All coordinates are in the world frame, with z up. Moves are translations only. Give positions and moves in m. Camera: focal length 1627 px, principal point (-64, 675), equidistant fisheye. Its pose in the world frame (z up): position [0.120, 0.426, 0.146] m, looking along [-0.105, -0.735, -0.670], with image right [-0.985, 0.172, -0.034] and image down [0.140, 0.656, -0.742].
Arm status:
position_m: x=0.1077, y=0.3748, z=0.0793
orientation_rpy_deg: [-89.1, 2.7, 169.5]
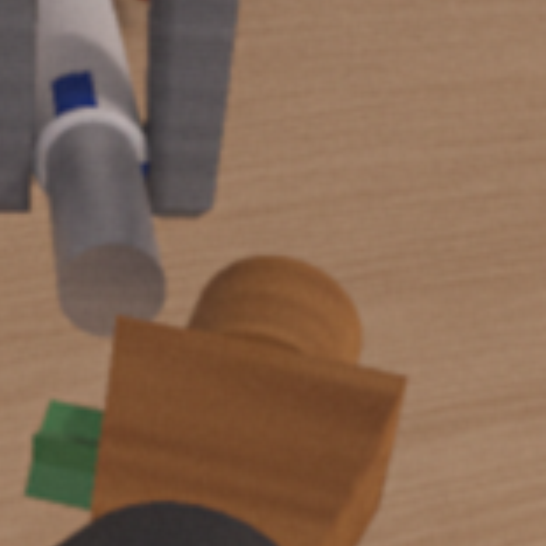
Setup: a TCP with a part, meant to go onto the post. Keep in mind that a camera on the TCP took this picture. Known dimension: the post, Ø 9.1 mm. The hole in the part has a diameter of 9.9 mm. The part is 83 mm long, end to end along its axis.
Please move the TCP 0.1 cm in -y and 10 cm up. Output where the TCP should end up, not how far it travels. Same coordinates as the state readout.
x=0.1077, y=0.3738, z=0.1793

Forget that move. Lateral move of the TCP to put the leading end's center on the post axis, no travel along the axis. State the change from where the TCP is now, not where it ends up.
x=0.0130, y=-0.0024, z=0.0009
